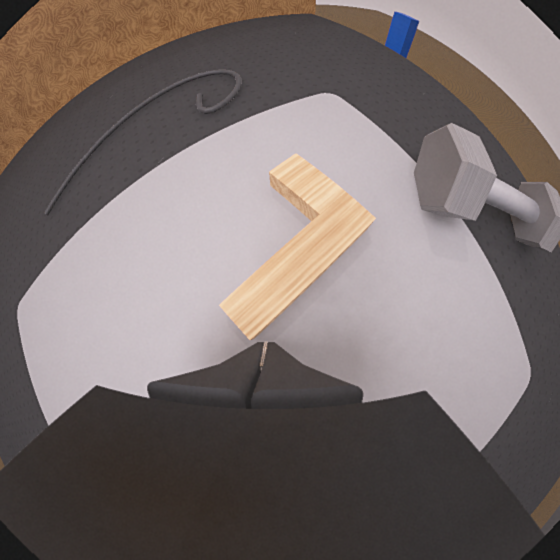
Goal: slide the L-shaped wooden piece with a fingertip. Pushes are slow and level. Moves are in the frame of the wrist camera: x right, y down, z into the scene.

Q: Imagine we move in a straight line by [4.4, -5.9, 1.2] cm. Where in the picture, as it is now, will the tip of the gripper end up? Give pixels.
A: [340, 251]

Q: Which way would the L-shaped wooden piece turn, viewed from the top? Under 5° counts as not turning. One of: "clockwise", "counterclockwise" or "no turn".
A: no turn
